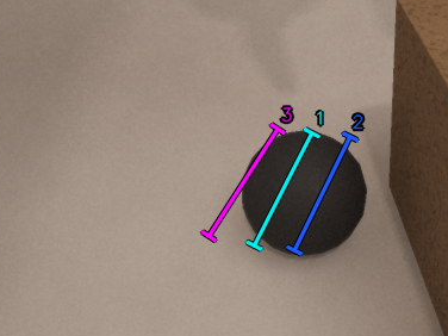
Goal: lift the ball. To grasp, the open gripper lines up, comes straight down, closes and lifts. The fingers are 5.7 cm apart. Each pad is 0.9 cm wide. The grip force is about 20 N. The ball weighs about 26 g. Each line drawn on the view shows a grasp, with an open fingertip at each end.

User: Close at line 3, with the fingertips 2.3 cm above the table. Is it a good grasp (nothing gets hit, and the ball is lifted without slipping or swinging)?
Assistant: No
